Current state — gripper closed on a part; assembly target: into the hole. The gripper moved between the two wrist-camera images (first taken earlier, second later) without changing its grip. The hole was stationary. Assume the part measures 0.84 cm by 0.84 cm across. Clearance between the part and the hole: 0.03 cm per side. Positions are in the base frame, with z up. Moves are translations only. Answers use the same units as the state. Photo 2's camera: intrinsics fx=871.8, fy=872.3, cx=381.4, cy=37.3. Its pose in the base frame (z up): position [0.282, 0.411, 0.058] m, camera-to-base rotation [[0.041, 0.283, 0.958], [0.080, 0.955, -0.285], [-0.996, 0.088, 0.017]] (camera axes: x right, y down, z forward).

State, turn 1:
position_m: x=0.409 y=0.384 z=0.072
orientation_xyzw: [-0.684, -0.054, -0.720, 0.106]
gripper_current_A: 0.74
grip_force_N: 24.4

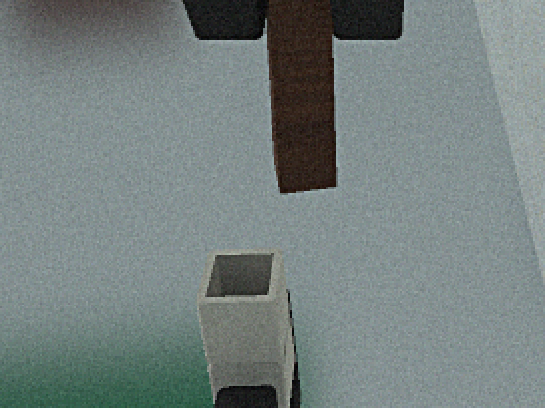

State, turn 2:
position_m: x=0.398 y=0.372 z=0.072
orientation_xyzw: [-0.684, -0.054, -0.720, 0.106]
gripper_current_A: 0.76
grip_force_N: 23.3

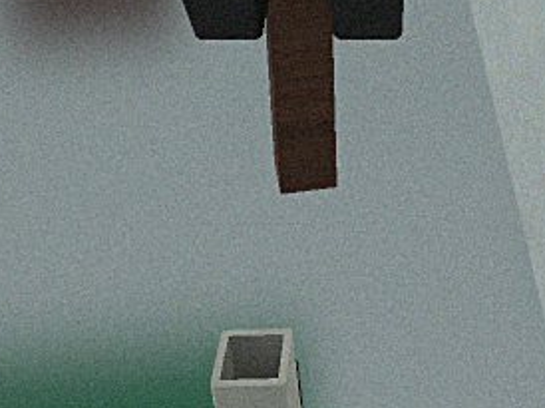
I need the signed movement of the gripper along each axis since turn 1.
x=-0.011 y=-0.012 z=0.000
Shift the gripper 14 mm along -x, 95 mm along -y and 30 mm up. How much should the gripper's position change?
x=-0.014 y=-0.095 z=0.030
